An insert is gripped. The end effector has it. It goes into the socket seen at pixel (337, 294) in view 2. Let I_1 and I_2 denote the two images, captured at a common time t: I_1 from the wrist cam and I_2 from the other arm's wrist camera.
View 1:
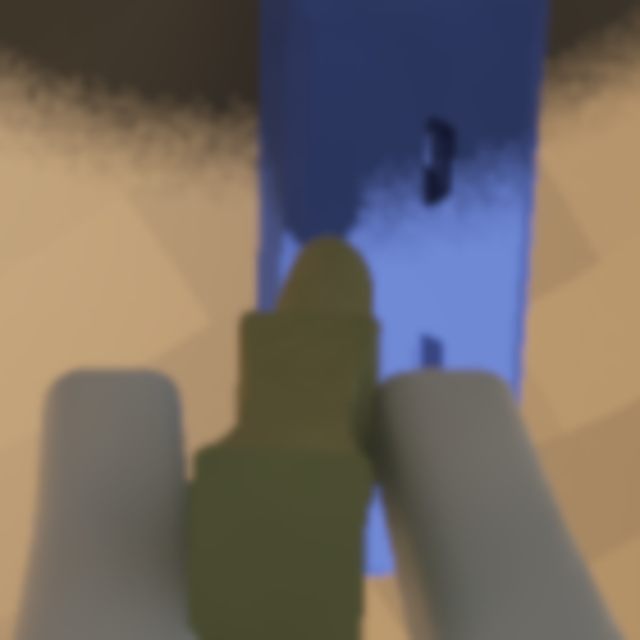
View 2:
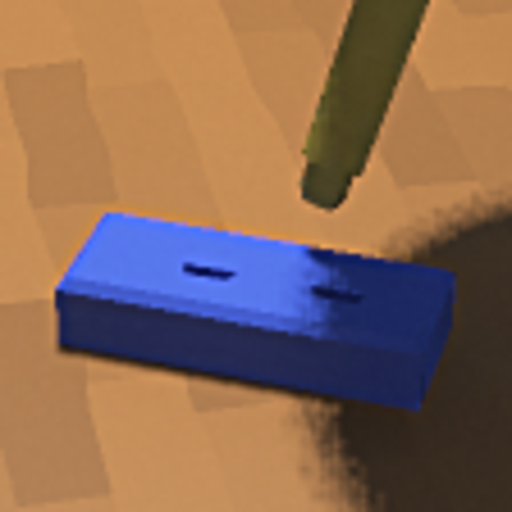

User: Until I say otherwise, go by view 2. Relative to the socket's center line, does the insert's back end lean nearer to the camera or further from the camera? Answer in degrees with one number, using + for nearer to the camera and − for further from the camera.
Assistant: -12
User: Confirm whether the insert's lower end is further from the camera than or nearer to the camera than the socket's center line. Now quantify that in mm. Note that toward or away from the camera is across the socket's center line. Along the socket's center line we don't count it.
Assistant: 9.2 mm further
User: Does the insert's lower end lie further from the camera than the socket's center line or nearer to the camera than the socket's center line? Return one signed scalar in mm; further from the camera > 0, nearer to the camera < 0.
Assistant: 9.2
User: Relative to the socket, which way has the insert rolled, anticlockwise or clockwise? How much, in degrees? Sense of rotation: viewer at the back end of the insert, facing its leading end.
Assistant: 2 deg clockwise
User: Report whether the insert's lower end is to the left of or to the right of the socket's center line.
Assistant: left
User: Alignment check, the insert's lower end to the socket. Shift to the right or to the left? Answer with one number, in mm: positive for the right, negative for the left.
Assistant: 2.7
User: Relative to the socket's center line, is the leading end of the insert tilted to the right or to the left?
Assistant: left
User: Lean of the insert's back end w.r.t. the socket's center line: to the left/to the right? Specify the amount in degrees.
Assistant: 17 deg right
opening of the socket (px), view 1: (439, 162)
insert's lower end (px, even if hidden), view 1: (331, 279)
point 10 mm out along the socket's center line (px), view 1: (484, 222)
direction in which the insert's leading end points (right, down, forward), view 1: [0.13, -0.26, 0.96]
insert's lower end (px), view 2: (316, 204)
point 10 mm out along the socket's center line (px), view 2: (341, 219)
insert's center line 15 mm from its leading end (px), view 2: (361, 84)
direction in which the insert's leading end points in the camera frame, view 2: [-0.30, 0.86, 0.41]
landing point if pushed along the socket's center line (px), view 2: (315, 248)
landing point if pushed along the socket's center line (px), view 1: (310, 242)
